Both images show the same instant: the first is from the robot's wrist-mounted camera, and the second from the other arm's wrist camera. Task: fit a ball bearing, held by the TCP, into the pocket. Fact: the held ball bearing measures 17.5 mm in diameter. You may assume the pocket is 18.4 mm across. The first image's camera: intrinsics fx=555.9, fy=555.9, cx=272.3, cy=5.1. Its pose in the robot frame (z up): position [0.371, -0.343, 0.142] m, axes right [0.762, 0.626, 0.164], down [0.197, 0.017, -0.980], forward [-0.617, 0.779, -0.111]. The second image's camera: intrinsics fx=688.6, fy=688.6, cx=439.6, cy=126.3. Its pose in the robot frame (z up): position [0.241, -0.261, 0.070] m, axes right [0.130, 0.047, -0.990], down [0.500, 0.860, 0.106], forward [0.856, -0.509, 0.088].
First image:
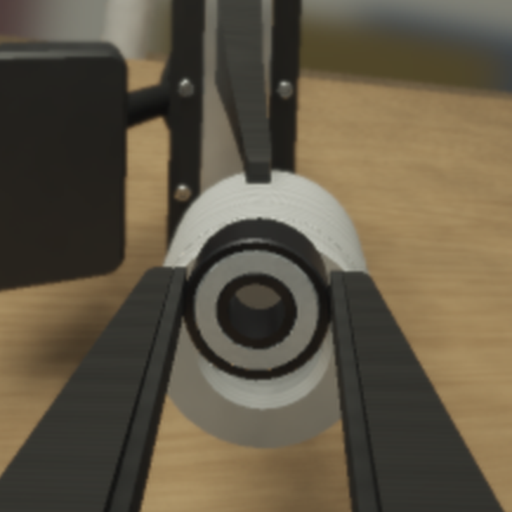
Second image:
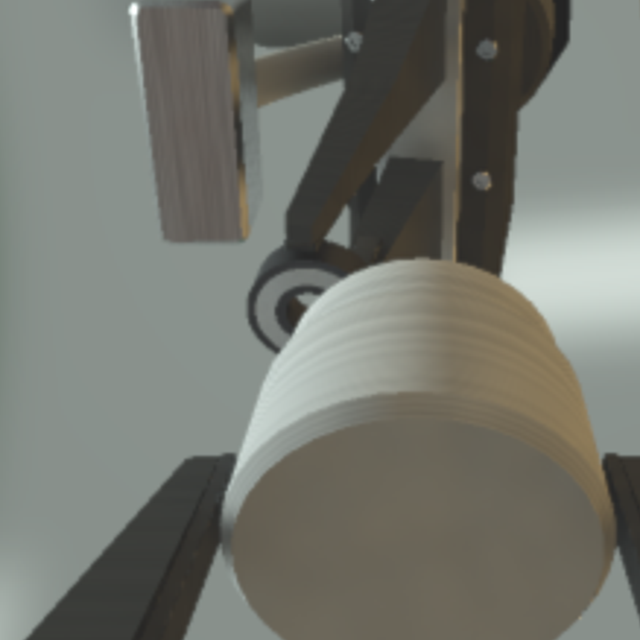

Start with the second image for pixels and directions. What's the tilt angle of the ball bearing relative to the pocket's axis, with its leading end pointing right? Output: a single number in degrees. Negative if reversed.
0
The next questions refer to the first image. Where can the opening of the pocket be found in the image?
x=262, y=343
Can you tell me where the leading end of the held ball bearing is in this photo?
x=259, y=284
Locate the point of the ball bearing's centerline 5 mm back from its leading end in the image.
x=256, y=308
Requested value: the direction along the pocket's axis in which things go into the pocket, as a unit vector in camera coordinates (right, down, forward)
[0.01, -0.07, 1.00]
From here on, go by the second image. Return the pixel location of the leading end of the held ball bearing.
x=309, y=314
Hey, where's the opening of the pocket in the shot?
x=423, y=376
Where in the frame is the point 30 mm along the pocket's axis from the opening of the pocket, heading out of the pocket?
x=427, y=247
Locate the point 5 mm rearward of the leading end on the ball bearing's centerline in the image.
x=316, y=292
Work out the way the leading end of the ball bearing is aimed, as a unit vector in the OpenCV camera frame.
[-0.01, 0.38, -0.92]
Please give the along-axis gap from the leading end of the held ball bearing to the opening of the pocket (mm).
11.5 mm
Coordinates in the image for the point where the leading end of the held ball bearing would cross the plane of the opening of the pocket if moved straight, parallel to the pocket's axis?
x=293, y=372
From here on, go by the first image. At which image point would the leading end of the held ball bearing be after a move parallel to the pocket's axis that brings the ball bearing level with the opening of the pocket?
x=262, y=240
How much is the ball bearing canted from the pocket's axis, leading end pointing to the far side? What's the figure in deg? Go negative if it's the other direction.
-1
